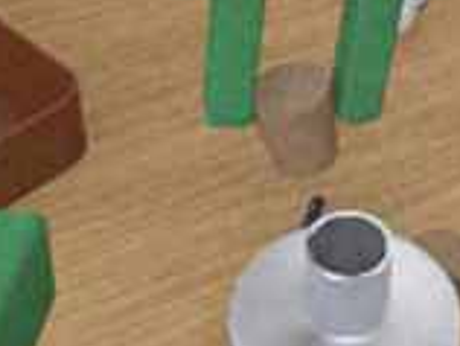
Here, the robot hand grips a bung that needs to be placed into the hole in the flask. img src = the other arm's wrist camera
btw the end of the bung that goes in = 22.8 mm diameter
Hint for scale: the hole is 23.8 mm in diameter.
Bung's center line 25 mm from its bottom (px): (288, 92)
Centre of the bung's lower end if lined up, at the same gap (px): (352, 191)
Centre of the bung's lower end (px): (306, 154)
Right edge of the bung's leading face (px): (338, 150)
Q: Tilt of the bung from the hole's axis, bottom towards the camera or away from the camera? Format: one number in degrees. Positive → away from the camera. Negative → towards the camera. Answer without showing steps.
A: 1
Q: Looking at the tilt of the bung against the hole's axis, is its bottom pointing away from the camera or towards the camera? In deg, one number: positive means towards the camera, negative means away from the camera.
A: -1
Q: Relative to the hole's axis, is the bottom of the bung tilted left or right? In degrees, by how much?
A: Right, 12°
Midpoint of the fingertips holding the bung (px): (291, 110)
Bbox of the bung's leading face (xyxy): [273, 131, 338, 179]
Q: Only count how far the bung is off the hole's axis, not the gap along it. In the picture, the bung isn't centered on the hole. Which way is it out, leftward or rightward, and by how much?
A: Leftward, 14 mm
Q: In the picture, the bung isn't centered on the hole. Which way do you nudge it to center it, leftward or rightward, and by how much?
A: Rightward, 14 mm
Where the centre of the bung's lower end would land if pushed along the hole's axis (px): (305, 206)
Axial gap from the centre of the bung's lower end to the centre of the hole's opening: 22 mm
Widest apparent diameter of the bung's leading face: 66 px
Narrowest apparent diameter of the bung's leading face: 46 px
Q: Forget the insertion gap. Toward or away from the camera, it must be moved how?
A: Toward the camera
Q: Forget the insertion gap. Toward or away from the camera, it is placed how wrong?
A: Too far away from the camera
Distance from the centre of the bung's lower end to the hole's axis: 20 mm
